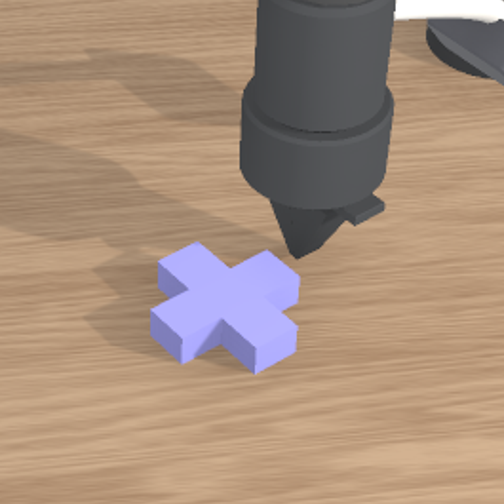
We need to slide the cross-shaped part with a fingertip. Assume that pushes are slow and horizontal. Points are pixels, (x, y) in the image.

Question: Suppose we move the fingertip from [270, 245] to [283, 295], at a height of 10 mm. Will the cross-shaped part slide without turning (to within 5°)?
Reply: No
